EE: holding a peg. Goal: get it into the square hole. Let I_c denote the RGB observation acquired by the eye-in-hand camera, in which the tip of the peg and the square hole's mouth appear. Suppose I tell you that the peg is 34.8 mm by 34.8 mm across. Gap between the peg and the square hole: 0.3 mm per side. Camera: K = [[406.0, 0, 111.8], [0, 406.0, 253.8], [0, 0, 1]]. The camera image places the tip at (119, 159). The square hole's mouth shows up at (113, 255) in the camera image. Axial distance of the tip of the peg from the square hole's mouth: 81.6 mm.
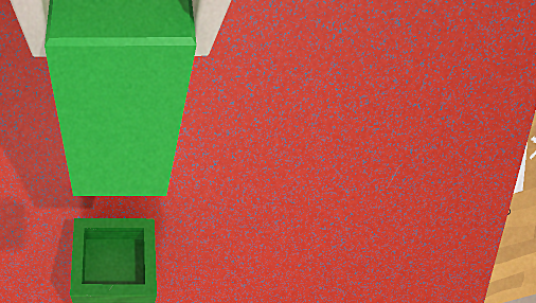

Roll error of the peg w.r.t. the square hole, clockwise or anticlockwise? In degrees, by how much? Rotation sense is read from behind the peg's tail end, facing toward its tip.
0°
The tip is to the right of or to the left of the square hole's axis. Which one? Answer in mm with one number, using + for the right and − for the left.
3.4
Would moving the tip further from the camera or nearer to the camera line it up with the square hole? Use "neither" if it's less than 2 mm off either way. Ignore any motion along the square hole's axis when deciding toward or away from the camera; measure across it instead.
nearer
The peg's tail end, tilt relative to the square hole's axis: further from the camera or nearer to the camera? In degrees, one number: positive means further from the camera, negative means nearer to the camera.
0
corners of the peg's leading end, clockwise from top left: (80, 127), (159, 127), (162, 194), (76, 194)
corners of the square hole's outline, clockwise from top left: (84, 227), (144, 227), (145, 284), (81, 284)
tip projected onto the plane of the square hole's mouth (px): (119, 247)
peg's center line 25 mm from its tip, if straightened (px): (120, 113)
